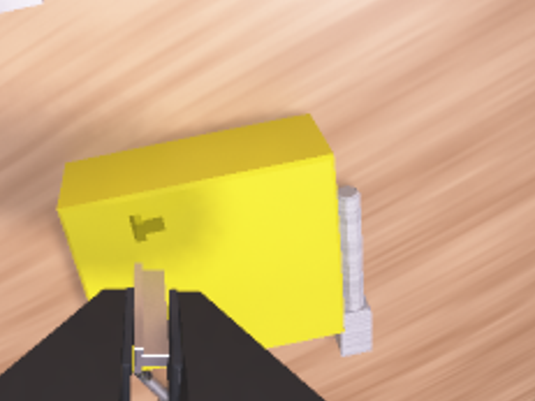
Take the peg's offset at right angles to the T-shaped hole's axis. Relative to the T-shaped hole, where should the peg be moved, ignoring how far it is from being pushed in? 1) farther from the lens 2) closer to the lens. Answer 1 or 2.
2

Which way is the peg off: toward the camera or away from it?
Away from the camera, 4.3 mm.

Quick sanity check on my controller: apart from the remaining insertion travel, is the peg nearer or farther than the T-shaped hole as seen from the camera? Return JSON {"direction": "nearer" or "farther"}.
{"direction": "farther"}

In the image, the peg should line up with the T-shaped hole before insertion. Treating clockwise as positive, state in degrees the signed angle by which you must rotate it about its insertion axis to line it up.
-14°

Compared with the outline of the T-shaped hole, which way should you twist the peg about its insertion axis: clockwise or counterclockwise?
Twist it counterclockwise.

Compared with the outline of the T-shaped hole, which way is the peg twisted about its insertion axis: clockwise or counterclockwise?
It's twisted clockwise.
